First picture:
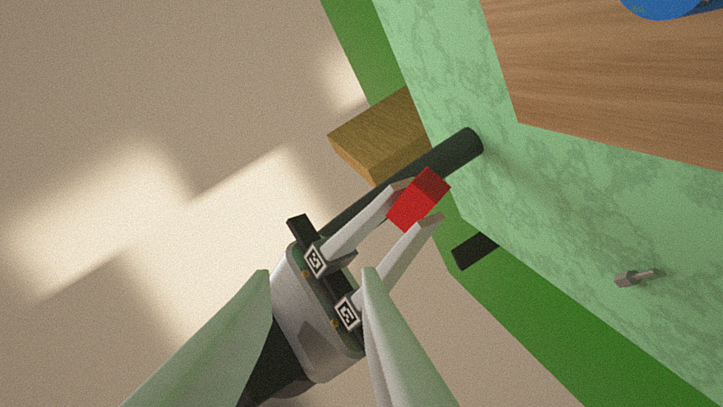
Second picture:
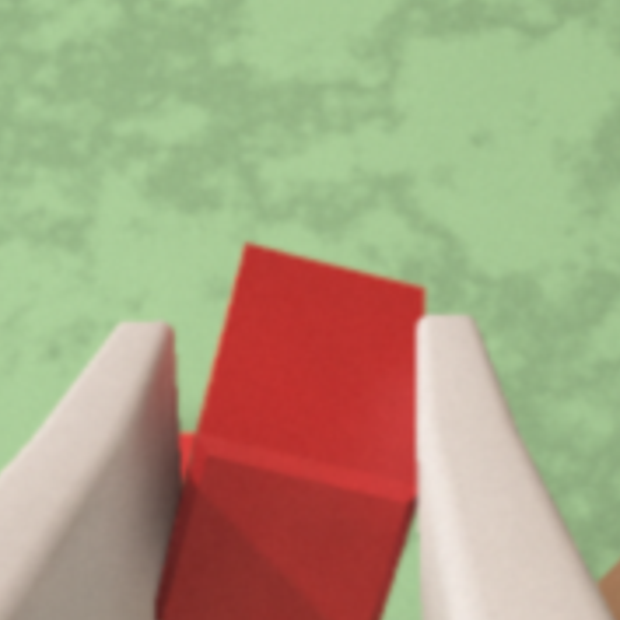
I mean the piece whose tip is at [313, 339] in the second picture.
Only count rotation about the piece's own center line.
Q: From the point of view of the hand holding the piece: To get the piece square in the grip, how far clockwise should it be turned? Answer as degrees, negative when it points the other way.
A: -17
